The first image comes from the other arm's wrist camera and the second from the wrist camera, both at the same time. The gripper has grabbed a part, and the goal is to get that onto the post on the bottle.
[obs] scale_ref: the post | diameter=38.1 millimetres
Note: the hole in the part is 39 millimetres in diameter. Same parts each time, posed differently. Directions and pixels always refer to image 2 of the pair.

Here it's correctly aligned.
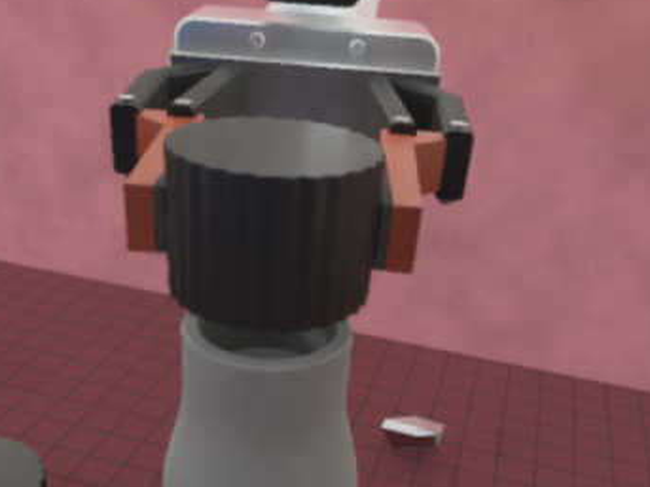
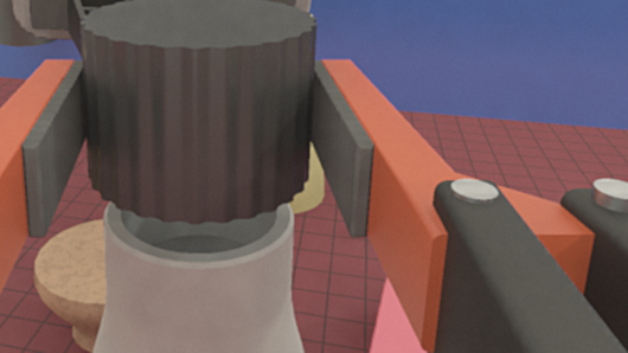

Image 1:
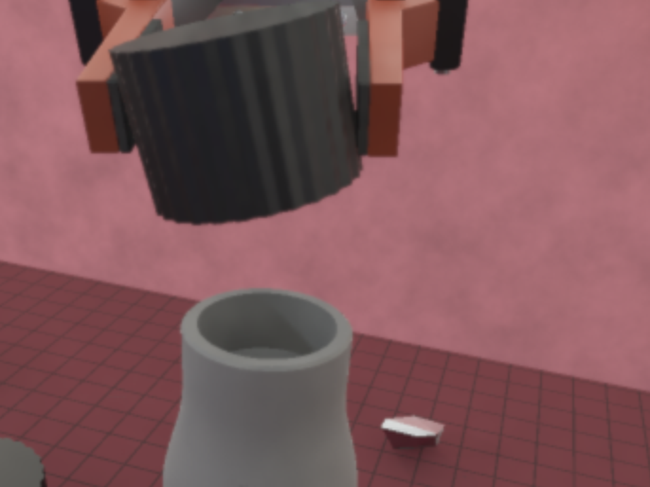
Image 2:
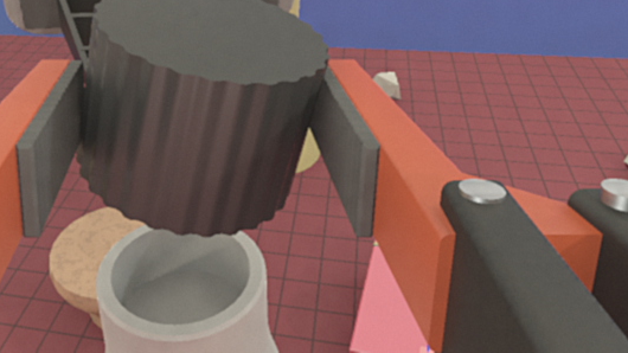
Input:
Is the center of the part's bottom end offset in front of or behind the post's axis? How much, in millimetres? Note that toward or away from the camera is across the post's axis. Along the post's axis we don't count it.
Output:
3.0 mm in front
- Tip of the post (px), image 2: [180, 269]
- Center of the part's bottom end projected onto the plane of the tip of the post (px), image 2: [195, 277]

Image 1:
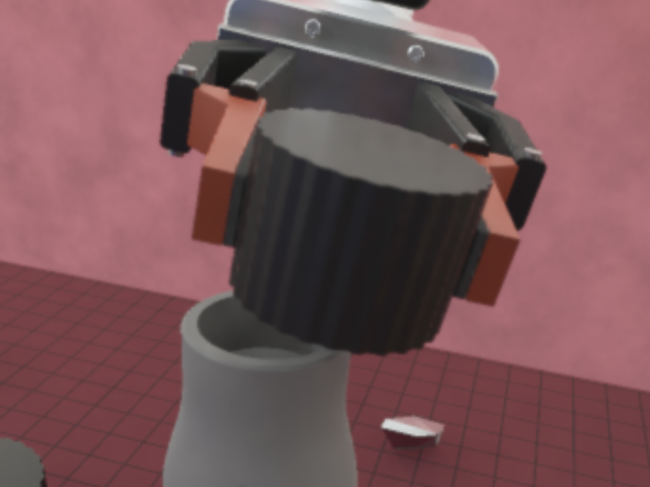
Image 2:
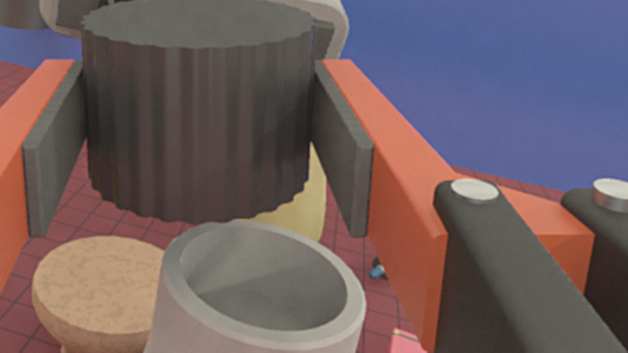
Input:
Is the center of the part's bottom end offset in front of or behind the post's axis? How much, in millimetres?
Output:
10.1 mm behind
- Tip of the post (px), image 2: [263, 272]
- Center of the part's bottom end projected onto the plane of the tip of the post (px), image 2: [188, 227]
